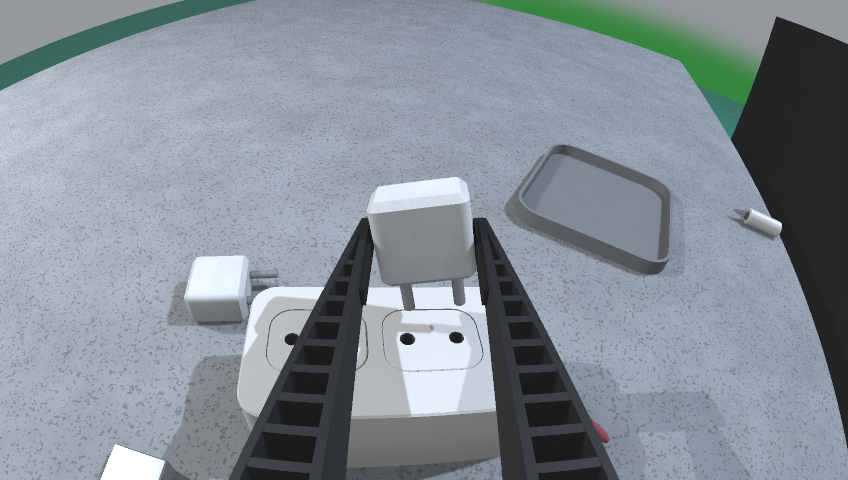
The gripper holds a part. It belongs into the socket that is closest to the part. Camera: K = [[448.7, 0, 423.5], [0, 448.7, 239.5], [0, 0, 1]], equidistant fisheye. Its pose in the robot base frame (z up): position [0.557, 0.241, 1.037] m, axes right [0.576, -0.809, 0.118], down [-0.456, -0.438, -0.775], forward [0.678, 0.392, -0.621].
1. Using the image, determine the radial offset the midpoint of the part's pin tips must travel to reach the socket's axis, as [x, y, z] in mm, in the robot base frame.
[-5.9, -4.6, 0.0]
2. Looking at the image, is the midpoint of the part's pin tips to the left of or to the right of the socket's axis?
left
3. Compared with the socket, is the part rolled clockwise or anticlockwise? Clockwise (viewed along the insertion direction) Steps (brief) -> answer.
Across its lower end, its midline runs from (404, 309) to (465, 302)
Matched to the socket, that would run from (404, 311) to (464, 300)
So it's rolled about 8° clockwise
=> clockwise
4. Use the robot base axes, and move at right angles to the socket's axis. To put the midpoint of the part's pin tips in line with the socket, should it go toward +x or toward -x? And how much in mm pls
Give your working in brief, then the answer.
Move to the right ≈ 1.5 mm, along [0.44, -0.90, 0.00]
Move away from the viewer ≈ -7.3 mm, along [0.90, 0.44, 0.00]
x: 1.5 × 0.44 + -7.3 × 0.9 = -5.9 mm
=> -x, 5.9 mm
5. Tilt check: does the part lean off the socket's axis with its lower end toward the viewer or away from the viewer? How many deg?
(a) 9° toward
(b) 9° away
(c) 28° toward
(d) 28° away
a
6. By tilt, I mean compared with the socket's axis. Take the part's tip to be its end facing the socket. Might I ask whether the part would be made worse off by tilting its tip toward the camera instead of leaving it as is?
Yes
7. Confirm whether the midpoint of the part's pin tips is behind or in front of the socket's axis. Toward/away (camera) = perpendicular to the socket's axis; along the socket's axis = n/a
behind
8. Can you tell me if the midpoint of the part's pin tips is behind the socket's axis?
yes
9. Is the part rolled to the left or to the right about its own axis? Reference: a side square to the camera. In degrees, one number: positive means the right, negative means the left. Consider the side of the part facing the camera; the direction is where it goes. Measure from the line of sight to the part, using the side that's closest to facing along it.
-5
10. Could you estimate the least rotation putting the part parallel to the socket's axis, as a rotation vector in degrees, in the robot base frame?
[18, -1, 0]
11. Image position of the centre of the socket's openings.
(432, 338)
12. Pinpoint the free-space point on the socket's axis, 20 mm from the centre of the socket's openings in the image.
(439, 302)
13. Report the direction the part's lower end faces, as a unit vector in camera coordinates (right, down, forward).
[0.13, 0.88, 0.46]
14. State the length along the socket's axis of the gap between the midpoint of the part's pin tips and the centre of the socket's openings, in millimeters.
10.2 mm
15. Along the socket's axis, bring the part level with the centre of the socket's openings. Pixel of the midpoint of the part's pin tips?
(431, 323)
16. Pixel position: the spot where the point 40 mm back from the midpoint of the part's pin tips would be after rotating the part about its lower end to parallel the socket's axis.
(451, 220)
